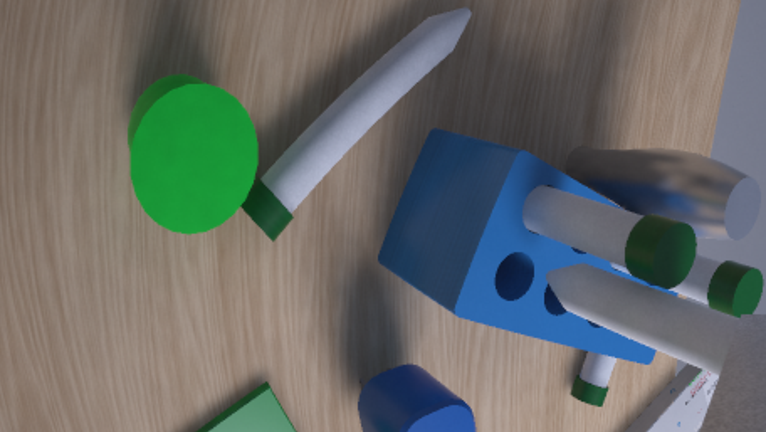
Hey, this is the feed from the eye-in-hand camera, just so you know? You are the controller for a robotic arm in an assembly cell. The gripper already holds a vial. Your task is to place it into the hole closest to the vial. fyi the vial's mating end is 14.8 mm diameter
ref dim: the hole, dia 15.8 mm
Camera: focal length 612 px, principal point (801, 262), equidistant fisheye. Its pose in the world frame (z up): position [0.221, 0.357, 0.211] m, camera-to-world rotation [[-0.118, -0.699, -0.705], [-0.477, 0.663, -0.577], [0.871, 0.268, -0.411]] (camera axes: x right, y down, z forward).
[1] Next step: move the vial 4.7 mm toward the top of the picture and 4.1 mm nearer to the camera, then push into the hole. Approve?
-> Not yet. That move goes the wrong way. Shift the vial 4.7 mm toward the bottom of the picture and 4.1 mm nearer to the camera. Then guide it straight in.
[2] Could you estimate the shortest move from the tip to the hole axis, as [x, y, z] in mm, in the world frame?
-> [1.5, 6.1, 0.0]
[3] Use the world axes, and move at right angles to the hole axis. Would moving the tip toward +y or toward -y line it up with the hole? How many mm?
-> 6.1 mm +y
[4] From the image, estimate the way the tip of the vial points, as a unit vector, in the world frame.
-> [-0.03, 0.01, -1.00]
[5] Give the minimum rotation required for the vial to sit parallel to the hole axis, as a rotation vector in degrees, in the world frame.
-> [0, -2, 0]
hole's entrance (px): (515, 276)
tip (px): (550, 276)
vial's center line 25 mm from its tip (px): (606, 299)
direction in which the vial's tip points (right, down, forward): [-0.87, -0.24, 0.43]
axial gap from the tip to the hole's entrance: 10.4 mm
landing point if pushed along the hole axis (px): (529, 266)
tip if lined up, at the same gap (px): (535, 286)
